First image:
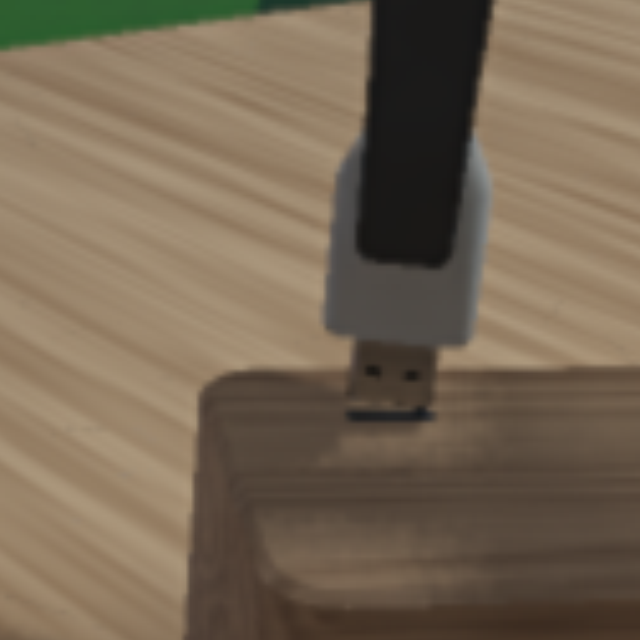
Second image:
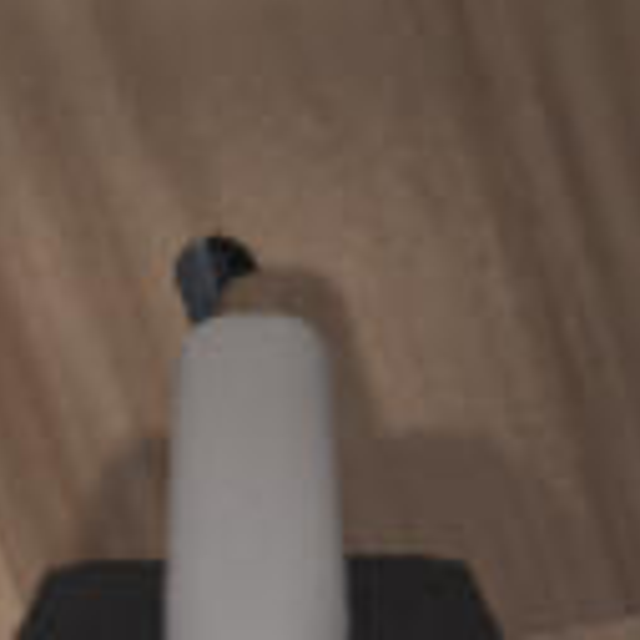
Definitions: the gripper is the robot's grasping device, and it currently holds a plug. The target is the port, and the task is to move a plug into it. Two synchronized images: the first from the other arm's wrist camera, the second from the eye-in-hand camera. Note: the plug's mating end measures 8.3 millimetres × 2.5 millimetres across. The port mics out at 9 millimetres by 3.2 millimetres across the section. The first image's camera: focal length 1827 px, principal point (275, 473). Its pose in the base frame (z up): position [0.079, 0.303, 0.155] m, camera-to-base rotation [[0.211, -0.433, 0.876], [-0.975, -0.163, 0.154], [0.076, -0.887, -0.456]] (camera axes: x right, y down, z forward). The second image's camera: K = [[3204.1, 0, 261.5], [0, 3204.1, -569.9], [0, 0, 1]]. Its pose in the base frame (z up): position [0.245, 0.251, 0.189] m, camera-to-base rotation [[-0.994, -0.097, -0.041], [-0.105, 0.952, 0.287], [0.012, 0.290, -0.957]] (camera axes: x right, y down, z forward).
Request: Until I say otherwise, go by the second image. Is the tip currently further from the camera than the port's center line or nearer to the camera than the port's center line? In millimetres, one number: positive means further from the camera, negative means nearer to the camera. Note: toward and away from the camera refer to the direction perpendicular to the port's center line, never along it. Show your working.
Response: The second image: tip at (252, 367), port at (237, 335)
The first image: tip at (389, 400), port at (390, 415)
Let g be the gap along the axis, d the offset away from the second image's camera, and s the offset to the right in the second image
s ≈ 0.6 mm
In the second image it looks 1.2 mm out along the axis: 0.54 g + 0.84 d = 1.2
In the first image it looks 1.4 mm out along the axis: 0.91 g - 0.42 s = 1.4
Solving: g = 1.8 mm, d = 0.3 mm
So: 0.3

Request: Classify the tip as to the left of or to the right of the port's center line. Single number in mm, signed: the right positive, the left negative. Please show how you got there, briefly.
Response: Tip at (252, 367), port at (237, 335)
Gap along the axis ≈ 1.8 mm
Pushed straight in, it lands at (252, 341)
Its miss has a component of 14.5 px to the right
Scale that way ≈ 25.99 px/mm
Offset = 14.5 / 25.99 = 0.6 mm
So: 0.6

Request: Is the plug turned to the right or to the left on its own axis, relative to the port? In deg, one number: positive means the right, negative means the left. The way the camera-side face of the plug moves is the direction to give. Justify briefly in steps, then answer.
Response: Across its tip, its midline runs from (219, 368) to (285, 367)
Matched to the port, that would run from (221, 376) to (284, 359)
So it's rolled about 16° to the right
So: 16

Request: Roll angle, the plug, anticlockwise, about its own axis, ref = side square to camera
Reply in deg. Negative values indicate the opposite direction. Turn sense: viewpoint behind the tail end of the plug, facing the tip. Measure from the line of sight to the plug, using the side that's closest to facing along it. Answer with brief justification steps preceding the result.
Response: Across its tip, its midline runs from (219, 368) to (285, 367)
Square to the camera, that would run from (219, 368) to (285, 367)
So it's rolled about 0°
So: 0
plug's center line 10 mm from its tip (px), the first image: (400, 302)
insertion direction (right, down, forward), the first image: [-0.08, 0.89, 0.46]
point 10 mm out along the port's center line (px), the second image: (239, 493)
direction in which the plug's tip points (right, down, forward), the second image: [-0.01, -0.29, 0.96]
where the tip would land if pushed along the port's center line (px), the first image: (387, 417)
